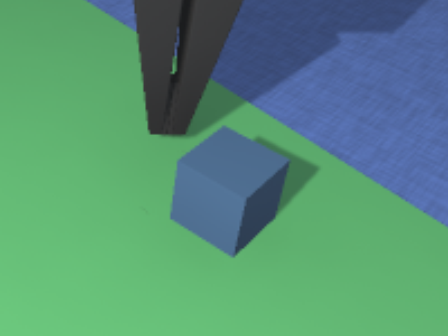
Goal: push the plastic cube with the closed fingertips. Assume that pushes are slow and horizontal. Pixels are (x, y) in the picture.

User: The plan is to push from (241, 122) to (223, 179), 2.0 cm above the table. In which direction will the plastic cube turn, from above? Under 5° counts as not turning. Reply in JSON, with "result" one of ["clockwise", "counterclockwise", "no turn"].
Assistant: {"result": "counterclockwise"}
